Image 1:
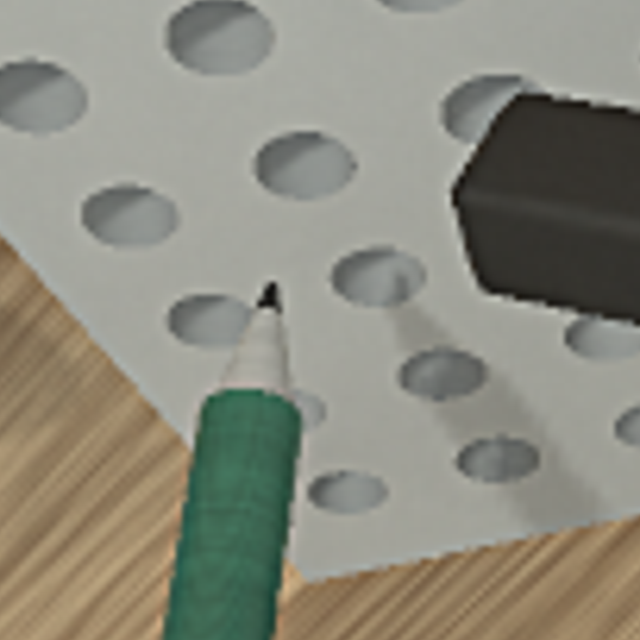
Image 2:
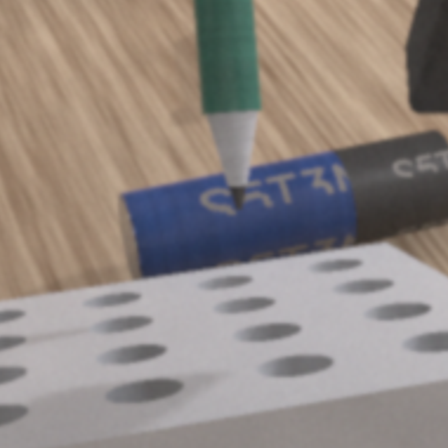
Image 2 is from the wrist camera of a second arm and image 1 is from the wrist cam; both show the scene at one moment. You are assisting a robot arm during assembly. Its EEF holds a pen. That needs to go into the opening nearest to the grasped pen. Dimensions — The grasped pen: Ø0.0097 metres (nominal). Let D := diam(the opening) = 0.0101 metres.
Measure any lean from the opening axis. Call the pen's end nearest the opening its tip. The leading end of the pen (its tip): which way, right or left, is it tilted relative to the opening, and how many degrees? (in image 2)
Left, 2°
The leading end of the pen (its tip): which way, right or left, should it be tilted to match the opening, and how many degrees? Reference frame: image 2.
Right, 2°
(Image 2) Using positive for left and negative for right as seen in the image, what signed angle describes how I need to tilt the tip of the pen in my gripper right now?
-2°
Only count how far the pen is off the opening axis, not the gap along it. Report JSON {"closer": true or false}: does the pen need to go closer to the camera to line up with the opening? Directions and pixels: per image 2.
{"closer": true}
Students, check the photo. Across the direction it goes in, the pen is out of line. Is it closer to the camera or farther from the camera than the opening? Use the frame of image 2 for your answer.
Farther
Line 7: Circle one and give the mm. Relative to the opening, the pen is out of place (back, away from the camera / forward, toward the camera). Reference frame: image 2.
Back, away from the camera, 2.7 mm
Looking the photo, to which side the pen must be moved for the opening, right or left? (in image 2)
Left
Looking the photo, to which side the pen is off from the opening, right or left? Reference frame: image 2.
Right
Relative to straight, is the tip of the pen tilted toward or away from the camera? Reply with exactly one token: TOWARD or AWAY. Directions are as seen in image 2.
TOWARD
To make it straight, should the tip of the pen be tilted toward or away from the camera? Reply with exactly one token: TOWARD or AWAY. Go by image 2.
AWAY
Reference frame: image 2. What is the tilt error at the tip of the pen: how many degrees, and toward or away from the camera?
6° toward the camera
